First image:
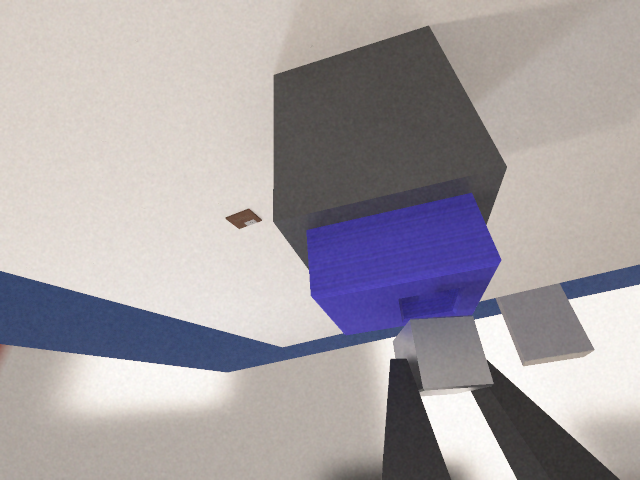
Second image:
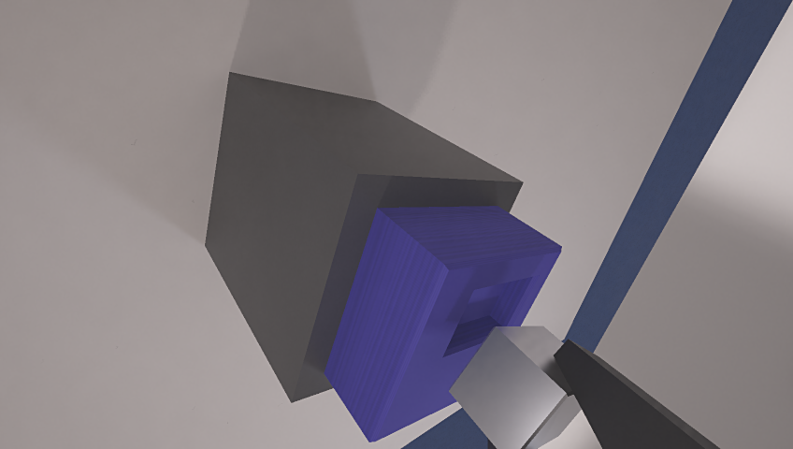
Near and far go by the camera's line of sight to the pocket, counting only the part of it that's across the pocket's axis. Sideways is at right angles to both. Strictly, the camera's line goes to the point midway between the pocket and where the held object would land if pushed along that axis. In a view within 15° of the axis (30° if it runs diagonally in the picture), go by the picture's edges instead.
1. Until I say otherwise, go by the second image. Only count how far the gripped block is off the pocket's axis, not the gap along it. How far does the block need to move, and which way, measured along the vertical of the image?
10 mm toward the top

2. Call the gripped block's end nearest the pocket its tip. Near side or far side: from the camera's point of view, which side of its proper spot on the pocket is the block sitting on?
Near side

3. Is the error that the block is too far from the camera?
No

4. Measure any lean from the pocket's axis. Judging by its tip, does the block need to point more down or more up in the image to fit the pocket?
down

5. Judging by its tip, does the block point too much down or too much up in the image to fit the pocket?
up

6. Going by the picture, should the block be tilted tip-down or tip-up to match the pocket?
tip-down
